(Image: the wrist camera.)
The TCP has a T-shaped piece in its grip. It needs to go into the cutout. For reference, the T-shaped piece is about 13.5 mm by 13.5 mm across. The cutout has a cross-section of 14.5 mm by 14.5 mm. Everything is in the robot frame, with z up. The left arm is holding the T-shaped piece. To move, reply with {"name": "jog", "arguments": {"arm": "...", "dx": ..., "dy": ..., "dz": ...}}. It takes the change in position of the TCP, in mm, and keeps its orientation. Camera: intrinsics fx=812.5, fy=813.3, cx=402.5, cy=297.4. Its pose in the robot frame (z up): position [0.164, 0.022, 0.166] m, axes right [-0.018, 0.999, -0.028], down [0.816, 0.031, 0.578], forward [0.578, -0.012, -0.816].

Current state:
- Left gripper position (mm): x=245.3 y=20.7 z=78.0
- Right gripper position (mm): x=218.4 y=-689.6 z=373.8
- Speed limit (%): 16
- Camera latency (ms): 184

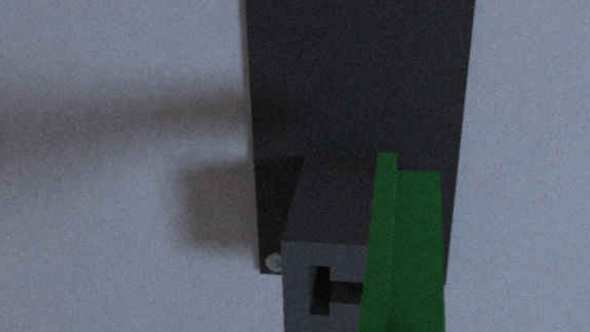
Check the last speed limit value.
16%
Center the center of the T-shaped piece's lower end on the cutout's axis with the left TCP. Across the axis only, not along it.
{"name": "jog", "arguments": {"arm": "left", "dx": 30.8, "dy": -16.2, "dz": 0.0}}
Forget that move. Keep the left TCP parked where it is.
{"name": "jog", "arguments": {"arm": "left", "dx": 0.0, "dy": 0.0, "dz": 0.0}}
